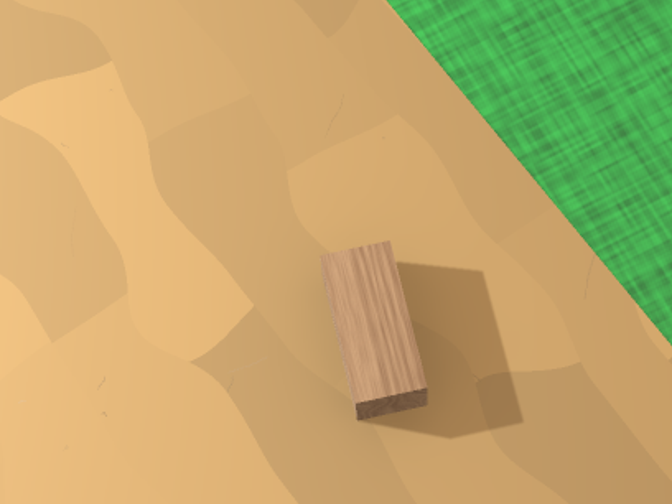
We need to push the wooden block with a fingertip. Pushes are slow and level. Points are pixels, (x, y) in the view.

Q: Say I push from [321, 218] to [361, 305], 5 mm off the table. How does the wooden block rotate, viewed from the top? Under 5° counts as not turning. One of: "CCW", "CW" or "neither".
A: neither
